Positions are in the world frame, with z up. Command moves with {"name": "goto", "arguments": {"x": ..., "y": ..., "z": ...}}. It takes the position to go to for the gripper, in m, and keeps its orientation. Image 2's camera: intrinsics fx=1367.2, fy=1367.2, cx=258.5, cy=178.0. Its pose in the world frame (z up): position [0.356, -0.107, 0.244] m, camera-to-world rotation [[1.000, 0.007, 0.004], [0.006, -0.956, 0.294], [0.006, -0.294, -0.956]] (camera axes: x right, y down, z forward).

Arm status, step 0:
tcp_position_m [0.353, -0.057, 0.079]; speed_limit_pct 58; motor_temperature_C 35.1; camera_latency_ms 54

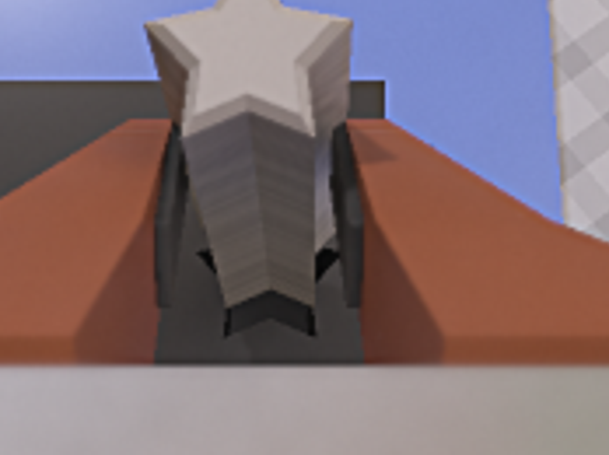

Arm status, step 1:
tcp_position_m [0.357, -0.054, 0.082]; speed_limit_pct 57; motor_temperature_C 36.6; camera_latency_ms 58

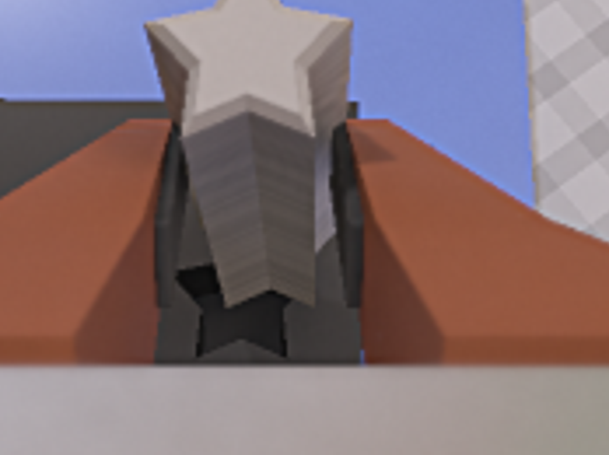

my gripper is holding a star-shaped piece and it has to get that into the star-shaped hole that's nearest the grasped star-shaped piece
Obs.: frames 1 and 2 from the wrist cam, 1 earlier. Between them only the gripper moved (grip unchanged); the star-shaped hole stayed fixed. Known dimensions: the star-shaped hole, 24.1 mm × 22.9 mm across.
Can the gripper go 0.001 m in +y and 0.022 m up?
{"name": "goto", "arguments": {"x": 0.357, "y": -0.053, "z": 0.104}}
